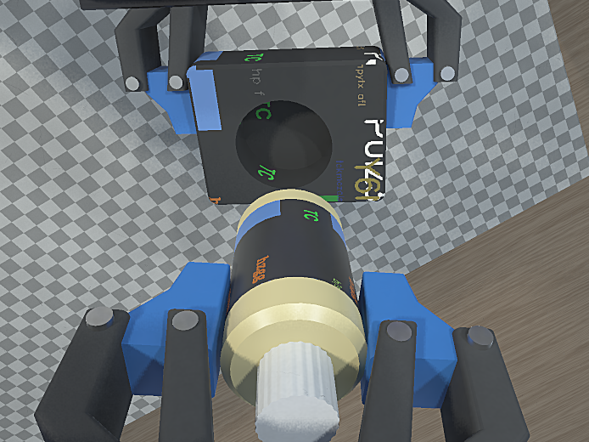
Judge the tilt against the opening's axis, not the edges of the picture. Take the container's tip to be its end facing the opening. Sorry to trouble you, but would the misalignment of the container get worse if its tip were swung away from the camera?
Yes
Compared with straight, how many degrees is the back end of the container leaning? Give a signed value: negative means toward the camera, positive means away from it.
-4°
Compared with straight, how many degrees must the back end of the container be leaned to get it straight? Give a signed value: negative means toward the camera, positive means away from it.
+4°
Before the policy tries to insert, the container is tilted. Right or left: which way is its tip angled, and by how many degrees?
Left, 6 degrees
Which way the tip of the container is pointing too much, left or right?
It points too much to the left.
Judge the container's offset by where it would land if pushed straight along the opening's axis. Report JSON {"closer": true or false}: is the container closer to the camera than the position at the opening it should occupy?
{"closer": false}
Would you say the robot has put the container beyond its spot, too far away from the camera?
Yes
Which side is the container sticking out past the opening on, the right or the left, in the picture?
right
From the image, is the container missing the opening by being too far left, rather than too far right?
No
